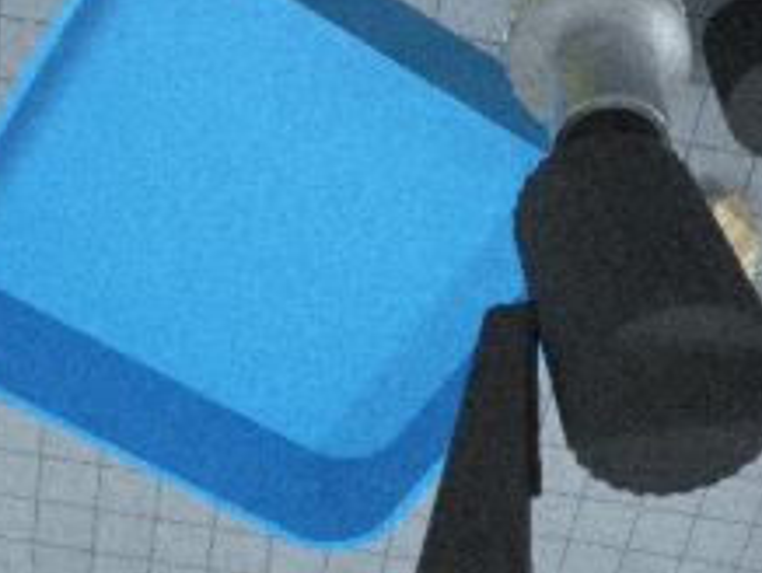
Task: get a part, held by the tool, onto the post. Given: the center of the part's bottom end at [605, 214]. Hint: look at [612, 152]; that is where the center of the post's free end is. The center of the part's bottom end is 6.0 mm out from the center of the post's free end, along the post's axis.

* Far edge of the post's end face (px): [619, 204]
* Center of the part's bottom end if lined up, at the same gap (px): [616, 181]
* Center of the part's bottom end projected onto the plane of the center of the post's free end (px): [601, 183]
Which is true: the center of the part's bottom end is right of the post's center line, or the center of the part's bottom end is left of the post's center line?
Left
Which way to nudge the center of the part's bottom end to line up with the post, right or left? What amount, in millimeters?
Right, 1.7 mm
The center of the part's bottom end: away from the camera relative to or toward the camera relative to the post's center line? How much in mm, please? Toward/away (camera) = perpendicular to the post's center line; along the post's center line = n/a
Away, 3.8 mm
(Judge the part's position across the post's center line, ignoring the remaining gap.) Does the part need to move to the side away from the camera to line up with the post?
No
